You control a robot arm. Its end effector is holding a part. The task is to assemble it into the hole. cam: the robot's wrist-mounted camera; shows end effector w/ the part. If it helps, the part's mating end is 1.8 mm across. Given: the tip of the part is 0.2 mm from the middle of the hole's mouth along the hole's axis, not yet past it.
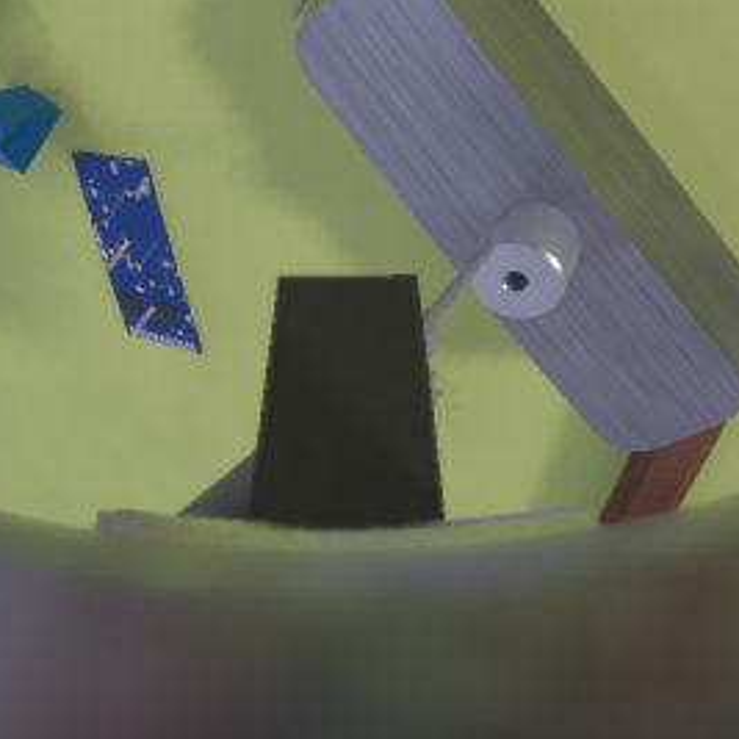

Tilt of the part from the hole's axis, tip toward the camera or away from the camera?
away
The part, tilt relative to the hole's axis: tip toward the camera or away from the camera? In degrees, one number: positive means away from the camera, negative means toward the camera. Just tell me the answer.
5.8
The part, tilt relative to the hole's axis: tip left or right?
right
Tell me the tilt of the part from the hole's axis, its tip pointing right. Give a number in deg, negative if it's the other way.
4.1
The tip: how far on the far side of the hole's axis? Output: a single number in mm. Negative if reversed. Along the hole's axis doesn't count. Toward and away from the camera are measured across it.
-6.3
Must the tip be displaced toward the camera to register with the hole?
no
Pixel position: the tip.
(496, 237)
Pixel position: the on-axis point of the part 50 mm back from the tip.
(311, 443)
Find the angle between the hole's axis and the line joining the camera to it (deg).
38.7°
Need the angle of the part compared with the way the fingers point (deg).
31.1°
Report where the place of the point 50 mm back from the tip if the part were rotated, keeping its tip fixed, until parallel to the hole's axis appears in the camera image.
(327, 488)
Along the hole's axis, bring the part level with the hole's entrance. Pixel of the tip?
(496, 236)
